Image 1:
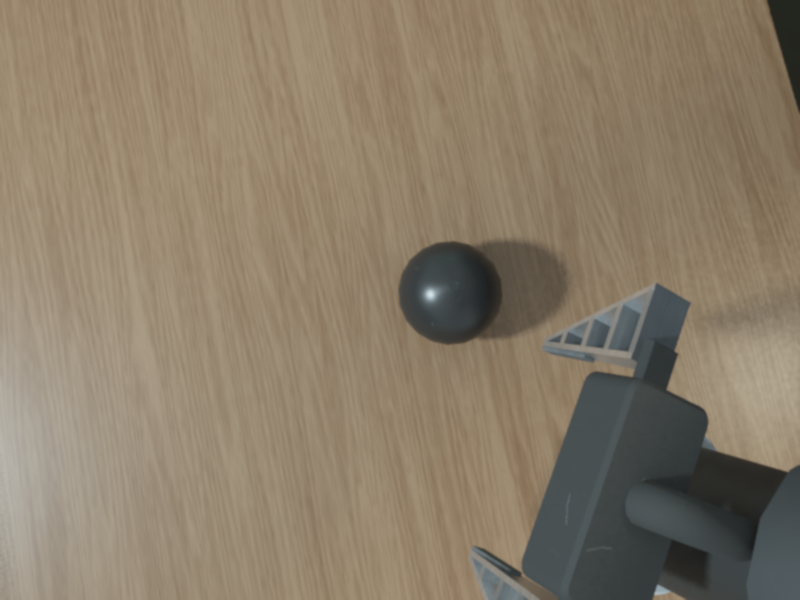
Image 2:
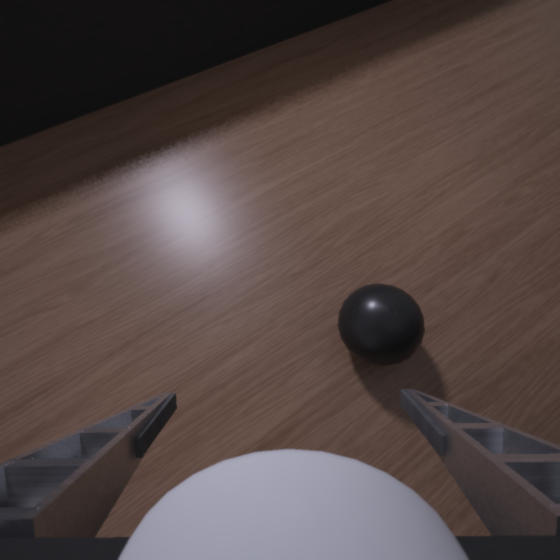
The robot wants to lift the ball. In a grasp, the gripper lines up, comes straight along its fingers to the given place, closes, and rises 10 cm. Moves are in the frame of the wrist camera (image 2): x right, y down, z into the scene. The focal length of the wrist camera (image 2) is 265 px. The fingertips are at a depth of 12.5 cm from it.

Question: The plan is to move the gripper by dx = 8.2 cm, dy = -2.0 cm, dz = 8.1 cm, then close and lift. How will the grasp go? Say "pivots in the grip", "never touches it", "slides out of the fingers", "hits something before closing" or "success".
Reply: success
